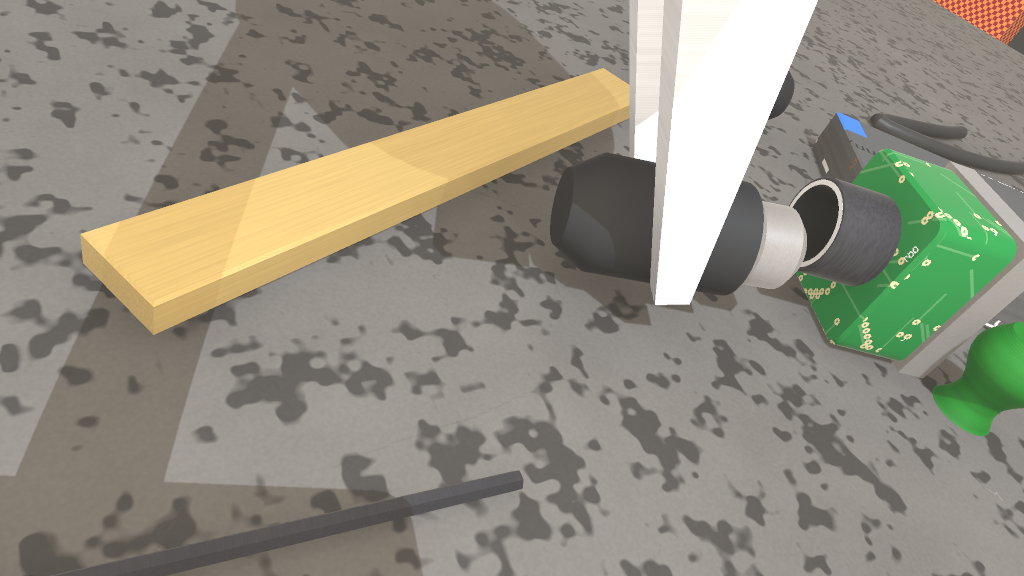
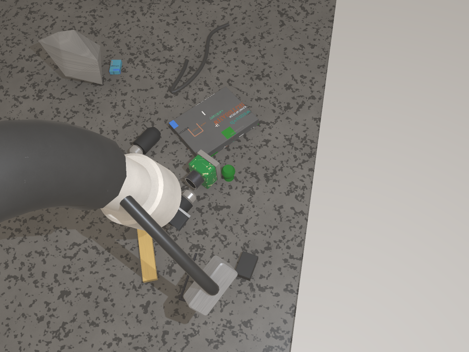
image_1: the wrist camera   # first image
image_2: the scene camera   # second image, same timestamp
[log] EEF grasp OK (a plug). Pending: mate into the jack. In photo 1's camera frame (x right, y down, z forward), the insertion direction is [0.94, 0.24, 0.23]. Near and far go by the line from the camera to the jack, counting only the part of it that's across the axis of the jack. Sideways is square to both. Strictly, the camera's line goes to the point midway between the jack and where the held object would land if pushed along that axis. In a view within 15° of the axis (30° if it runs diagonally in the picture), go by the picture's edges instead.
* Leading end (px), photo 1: (788, 249)
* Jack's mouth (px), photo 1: (809, 223)
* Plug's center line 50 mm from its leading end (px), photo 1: (573, 208)
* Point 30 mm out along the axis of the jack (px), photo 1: (696, 188)
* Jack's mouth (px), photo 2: (190, 183)
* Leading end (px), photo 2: (192, 192)
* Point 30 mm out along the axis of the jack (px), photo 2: (175, 198)
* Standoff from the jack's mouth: 8.7 mm
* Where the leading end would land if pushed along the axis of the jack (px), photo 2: (196, 188)
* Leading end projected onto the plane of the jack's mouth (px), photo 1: (821, 259)

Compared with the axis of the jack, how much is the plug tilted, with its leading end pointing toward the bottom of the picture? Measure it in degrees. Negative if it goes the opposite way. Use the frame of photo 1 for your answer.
-5

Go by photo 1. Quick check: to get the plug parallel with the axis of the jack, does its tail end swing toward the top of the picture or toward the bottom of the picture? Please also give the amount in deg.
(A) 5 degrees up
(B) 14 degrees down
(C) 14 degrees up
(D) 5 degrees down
A

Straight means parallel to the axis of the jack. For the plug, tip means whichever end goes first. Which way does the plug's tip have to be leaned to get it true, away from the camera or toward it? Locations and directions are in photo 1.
Away

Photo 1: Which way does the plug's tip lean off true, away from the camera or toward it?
Toward

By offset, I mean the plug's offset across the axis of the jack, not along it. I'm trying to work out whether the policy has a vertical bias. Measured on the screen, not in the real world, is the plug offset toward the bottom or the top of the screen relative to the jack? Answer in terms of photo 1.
Bottom

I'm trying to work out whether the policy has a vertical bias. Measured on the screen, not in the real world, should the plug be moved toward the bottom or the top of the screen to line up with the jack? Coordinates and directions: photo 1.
Top

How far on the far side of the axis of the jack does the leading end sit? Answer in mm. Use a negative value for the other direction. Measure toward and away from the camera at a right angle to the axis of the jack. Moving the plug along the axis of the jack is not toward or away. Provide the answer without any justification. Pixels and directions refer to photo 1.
-8.9

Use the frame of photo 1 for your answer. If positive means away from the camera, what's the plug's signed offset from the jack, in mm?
-8.9 mm
